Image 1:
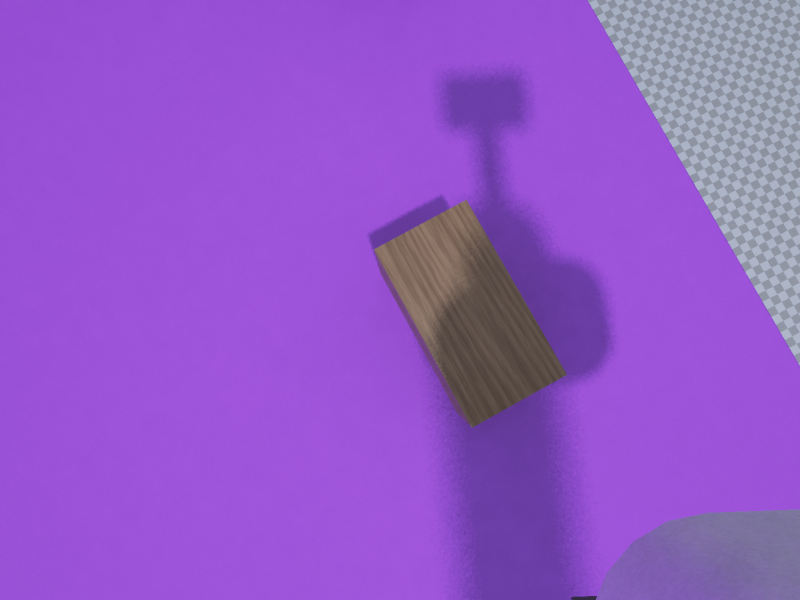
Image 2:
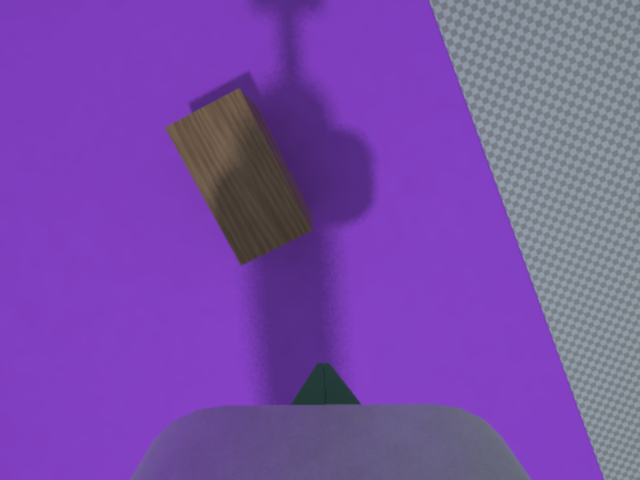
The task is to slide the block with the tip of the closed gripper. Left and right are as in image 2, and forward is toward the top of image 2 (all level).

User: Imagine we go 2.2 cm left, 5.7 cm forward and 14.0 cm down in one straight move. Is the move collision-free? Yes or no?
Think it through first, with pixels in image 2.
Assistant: Path of the gripper's tip: (323, 368) to (290, 208)
Height above the table: 16.2 cm to 2.1 cm
After 10.2 cm, a finger hits the block at (291, 240).
Answer: No
